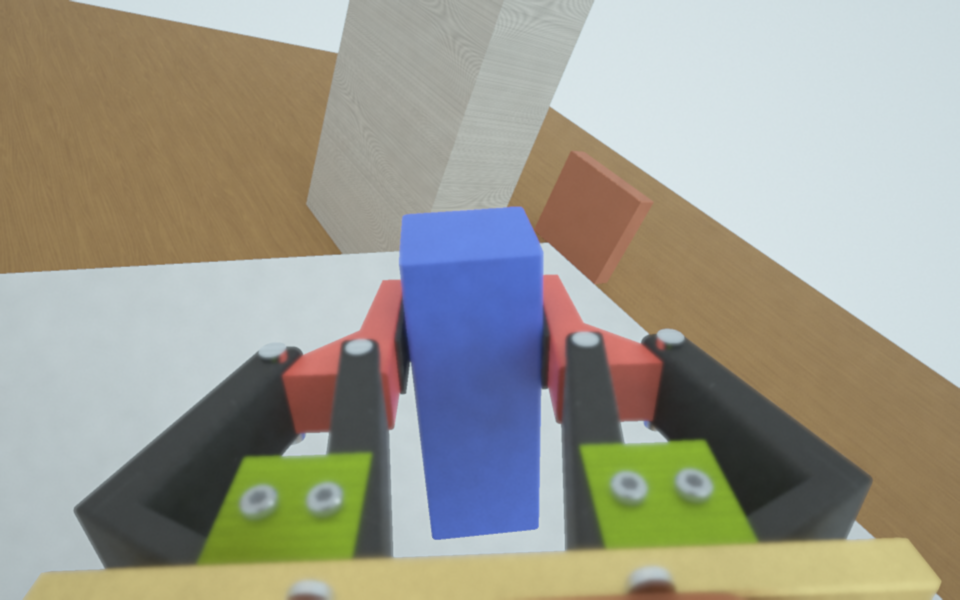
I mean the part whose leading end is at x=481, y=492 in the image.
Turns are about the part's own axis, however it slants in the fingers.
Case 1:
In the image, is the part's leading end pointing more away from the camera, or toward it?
away
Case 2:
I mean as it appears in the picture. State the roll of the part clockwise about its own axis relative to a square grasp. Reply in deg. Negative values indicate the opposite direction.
-4
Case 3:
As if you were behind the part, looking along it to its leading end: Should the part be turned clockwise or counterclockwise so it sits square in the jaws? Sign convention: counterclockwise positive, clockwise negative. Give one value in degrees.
-4
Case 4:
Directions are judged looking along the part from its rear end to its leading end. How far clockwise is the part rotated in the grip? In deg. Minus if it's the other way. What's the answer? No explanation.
-4
